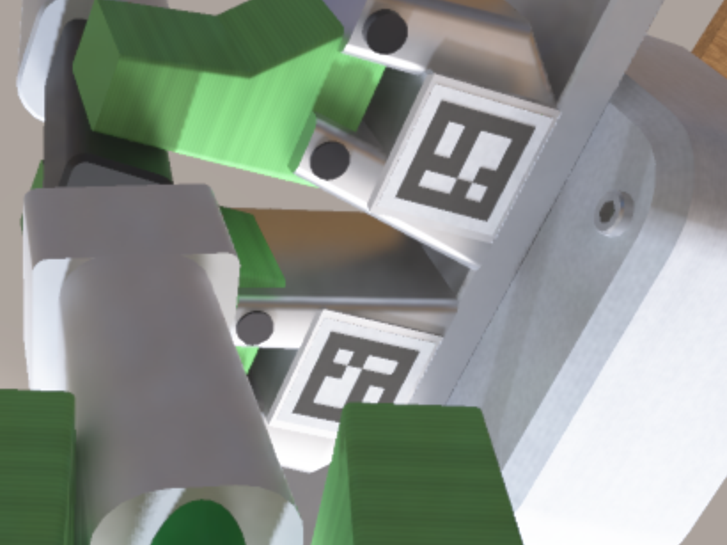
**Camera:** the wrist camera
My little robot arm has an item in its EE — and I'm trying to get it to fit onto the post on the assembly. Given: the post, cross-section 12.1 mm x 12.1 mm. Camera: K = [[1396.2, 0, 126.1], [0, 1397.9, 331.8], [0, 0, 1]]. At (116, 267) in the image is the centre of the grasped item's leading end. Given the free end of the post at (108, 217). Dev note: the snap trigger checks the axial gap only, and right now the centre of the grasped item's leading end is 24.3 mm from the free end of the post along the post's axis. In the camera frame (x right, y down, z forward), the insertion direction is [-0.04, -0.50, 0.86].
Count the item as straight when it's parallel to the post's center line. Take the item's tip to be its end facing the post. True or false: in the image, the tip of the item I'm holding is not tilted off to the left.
False
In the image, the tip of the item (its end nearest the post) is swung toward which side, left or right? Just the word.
left
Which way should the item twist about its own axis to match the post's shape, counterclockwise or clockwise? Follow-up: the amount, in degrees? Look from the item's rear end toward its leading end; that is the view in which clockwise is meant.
clockwise, 17 degrees
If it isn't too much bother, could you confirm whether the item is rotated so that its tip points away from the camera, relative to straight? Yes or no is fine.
No
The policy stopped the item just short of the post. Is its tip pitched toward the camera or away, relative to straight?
Its tip is pitched toward the camera.
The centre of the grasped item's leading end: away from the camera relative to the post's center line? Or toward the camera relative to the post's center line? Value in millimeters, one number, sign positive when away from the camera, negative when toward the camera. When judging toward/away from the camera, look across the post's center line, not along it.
-6.8
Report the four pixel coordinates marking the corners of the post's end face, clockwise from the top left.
(76, 158), (172, 187), (139, 273), (45, 246)
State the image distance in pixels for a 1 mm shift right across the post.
9.5
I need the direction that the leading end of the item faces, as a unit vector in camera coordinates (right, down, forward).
[-0.13, -0.55, 0.82]
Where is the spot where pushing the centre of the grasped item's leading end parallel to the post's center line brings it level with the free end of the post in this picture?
(107, 157)
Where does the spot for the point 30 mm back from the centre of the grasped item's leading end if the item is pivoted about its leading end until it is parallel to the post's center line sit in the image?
(132, 467)
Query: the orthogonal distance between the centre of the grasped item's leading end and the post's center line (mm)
6.8 mm
